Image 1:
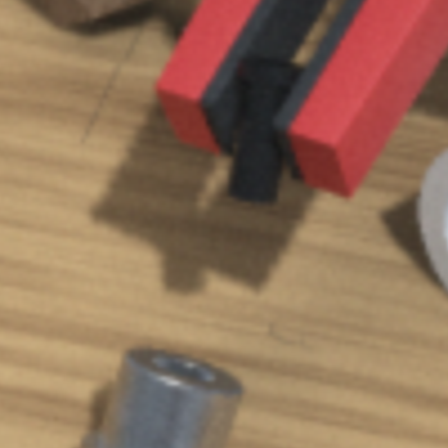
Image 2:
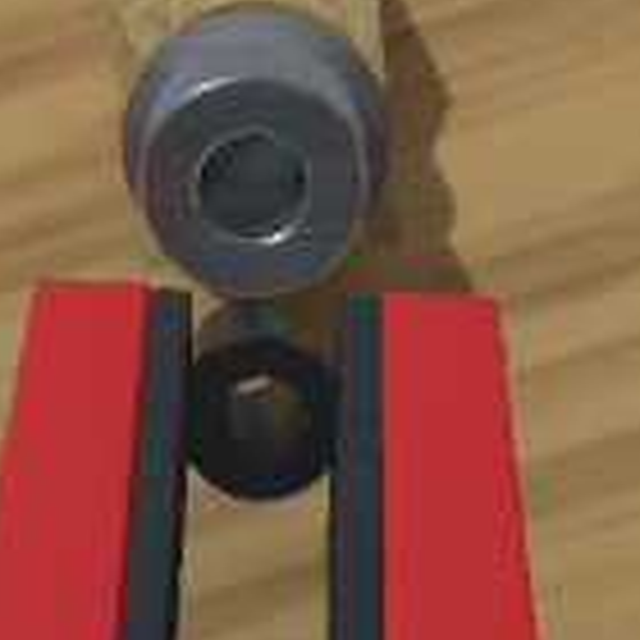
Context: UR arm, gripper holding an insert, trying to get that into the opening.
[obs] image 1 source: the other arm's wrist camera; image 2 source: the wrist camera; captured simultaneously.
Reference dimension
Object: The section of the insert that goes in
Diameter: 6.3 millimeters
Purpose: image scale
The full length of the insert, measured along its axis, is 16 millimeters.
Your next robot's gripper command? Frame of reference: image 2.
Swing the insert's tail end 4° left and 7° farther from the camera, pivoting on its leading end. Shift the insert 4 mm closer to the camera. Then slide it straight in.
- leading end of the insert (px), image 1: [251, 197]
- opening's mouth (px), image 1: [184, 368]
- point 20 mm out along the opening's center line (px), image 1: [232, 212]
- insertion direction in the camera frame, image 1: [-0.27, 0.93, 0.26]
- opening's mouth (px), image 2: [252, 188]
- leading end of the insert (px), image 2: [244, 353]
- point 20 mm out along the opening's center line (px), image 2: [247, 276]
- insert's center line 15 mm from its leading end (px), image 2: [261, 414]
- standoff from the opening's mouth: 22 mm
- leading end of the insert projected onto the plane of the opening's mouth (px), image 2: [251, 246]
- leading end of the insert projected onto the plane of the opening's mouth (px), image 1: [199, 366]
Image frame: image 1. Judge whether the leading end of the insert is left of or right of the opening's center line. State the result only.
right
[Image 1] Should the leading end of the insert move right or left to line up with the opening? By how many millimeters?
left, 2 mm
